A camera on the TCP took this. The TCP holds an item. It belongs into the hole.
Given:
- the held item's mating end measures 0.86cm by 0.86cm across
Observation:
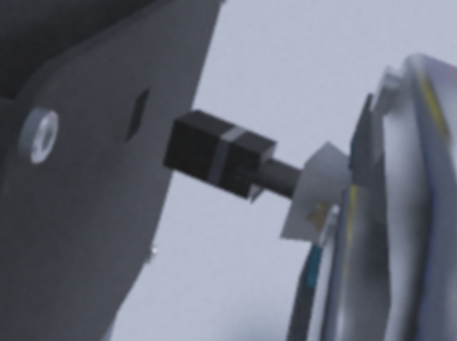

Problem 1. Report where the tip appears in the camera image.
[178, 136]
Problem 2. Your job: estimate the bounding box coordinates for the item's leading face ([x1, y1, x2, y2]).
[162, 109, 194, 164]
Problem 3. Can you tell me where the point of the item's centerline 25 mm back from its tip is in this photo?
[316, 192]
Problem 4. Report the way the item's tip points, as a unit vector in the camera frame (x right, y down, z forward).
[-0.92, -0.38, -0.01]
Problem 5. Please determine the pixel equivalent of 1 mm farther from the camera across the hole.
1.1
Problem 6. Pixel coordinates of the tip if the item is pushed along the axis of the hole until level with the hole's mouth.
[132, 120]
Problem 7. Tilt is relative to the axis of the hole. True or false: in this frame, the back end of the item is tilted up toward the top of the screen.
False
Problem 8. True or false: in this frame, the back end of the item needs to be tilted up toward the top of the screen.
True
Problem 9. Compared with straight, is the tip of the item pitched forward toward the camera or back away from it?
The tip is pitched back away from the camera.
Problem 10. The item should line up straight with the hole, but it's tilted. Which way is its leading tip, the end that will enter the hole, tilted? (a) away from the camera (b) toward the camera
a
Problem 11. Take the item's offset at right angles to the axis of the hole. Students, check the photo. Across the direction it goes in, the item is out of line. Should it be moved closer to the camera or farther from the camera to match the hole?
Farther
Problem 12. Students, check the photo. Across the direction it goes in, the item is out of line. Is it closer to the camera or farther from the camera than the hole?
Closer
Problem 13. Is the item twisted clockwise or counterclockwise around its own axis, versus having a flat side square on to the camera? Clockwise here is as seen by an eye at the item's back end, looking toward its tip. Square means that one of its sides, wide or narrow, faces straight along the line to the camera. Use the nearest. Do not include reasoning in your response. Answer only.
counterclockwise
